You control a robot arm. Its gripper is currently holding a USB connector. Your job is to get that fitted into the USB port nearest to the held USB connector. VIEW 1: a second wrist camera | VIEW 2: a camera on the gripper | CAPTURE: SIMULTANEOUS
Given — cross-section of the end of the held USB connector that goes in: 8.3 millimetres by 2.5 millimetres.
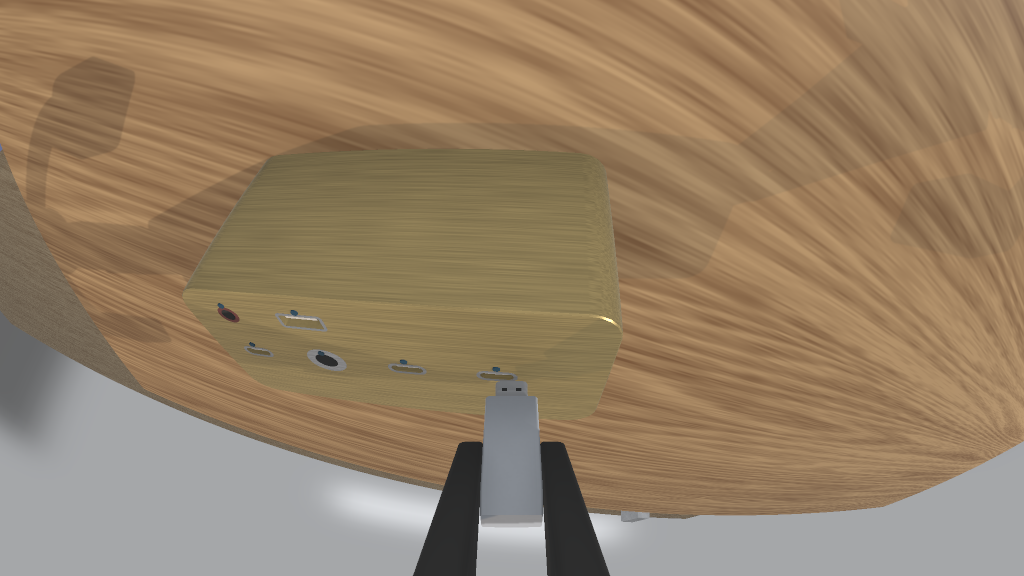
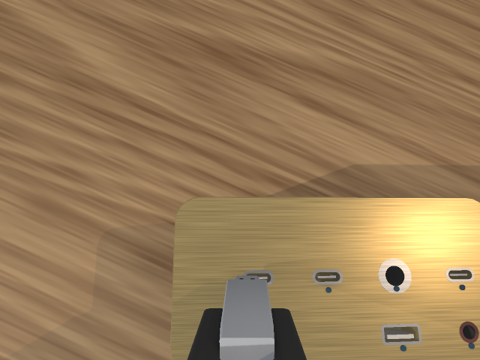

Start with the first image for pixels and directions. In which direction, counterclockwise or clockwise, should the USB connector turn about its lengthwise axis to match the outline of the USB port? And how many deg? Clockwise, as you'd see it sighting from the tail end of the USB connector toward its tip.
0°
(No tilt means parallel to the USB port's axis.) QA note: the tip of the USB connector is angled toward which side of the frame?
Left
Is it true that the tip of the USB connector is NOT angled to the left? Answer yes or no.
no
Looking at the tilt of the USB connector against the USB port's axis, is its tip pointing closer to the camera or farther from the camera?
farther
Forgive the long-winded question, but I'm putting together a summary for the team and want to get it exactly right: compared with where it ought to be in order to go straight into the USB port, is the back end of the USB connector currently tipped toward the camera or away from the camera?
Toward
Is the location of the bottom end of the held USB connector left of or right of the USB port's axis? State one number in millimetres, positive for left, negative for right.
-4.0
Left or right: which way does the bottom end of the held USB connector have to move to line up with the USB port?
left
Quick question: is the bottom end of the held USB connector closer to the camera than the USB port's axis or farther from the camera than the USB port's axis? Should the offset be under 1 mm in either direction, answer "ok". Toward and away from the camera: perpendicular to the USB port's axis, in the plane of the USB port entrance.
ok
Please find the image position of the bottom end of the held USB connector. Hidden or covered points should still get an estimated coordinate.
(511, 384)
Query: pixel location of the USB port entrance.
(496, 376)
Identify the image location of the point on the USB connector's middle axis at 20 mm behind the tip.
(511, 443)
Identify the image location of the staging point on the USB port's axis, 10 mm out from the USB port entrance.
(493, 410)
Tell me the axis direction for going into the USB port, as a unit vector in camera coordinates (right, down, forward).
[0.08, -0.78, 0.62]
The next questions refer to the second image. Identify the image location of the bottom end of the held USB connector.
(246, 278)
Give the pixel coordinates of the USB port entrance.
(258, 278)
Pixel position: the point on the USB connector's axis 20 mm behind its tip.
(246, 305)
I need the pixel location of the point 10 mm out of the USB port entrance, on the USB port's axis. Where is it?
(261, 278)
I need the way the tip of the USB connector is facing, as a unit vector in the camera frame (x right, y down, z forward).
[0.00, -0.11, 0.99]
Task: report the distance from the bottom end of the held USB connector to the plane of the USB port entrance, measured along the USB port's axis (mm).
2.0
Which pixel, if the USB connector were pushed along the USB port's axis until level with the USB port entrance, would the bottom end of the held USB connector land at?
(246, 278)
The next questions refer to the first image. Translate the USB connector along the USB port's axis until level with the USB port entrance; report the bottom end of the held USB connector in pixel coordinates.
(512, 377)
